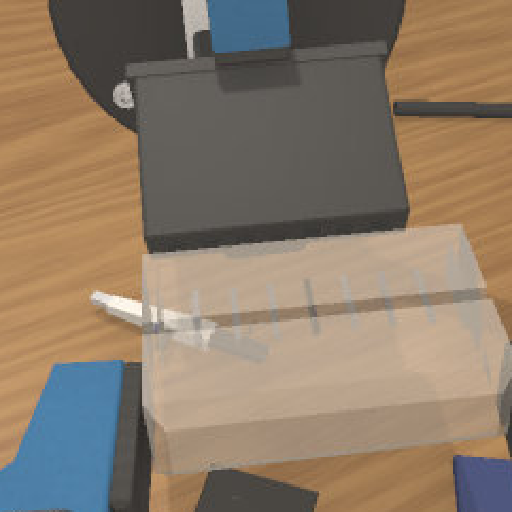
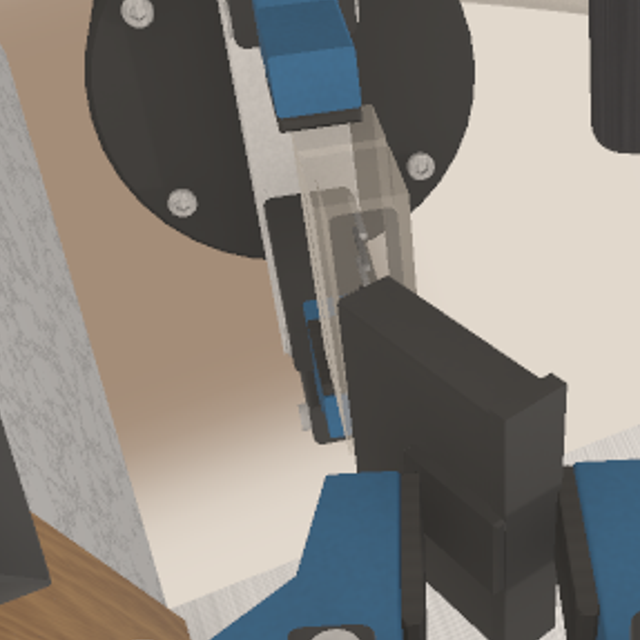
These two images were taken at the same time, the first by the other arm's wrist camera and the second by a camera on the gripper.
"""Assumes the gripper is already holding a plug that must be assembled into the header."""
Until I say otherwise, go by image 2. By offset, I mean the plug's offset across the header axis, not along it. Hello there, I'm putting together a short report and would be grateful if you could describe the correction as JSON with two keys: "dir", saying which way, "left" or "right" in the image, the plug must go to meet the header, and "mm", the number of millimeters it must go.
{"dir": "right", "mm": 2.5}
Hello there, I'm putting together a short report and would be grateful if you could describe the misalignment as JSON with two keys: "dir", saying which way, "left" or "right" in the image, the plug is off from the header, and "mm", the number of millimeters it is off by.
{"dir": "left", "mm": 2.5}
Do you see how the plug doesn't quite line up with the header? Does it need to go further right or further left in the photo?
It needs to go further right.
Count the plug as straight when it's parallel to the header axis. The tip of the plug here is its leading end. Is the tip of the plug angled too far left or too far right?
Too far left
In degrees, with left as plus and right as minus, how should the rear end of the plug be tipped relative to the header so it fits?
+26°
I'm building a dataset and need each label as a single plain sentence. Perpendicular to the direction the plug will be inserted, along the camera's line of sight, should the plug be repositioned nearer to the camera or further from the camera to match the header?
It should be repositioned nearer to the camera.
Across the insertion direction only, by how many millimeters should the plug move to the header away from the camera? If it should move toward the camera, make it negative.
-1.7 mm
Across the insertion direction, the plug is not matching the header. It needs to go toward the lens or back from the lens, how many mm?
Toward the lens, 1.7 mm.
